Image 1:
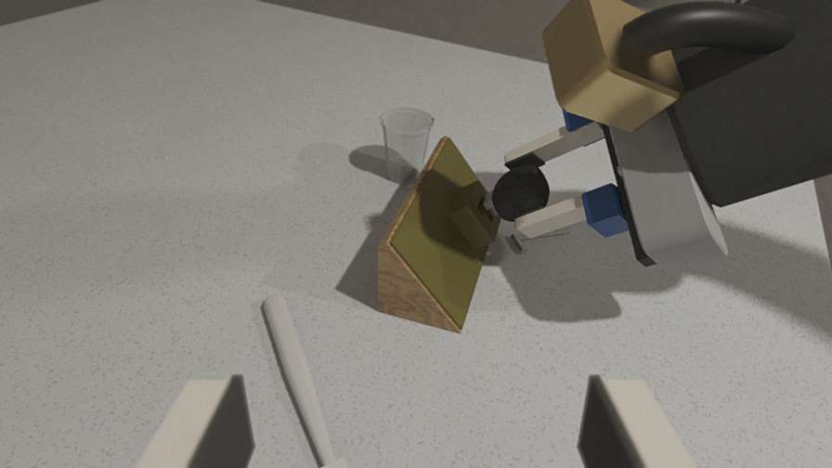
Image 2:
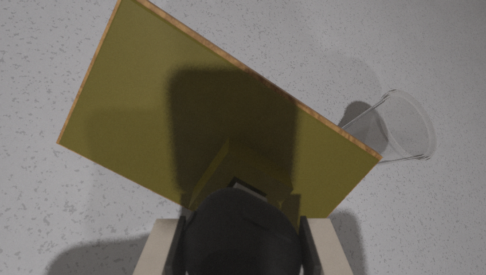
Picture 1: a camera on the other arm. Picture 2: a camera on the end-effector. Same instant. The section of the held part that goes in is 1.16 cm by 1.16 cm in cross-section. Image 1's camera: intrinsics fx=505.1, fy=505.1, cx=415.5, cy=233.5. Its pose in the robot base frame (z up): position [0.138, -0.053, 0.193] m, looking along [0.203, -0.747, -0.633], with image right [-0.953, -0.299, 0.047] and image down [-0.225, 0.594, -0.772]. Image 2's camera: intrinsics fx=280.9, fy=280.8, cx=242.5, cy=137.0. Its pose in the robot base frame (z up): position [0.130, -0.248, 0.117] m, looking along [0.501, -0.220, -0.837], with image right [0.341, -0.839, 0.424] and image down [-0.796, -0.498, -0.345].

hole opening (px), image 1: (486,210)
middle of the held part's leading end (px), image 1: (490,206)
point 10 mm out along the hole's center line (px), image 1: (501,203)
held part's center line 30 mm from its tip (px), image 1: (539,185)
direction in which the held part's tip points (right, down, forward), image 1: [-0.76, 0.32, 0.57]
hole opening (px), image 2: (240,199)
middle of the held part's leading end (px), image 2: (242,202)
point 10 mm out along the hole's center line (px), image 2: (240,218)
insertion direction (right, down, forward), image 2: [-0.01, -0.39, 0.92]
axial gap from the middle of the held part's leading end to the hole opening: 3.7 mm
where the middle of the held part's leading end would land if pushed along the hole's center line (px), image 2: (242,196)
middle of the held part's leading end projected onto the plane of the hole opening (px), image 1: (484,208)

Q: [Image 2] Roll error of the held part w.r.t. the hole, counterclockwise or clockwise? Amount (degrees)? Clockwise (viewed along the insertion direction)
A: counterclockwise, 1 degree

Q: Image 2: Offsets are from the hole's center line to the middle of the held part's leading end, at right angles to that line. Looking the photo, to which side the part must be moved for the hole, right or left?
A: Left

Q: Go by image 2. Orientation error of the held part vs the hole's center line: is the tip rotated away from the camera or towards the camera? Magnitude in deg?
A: 0 degrees

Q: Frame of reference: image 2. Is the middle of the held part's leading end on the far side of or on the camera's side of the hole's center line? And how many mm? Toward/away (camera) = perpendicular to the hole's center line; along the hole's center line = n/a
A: camera's side, 1.3 mm
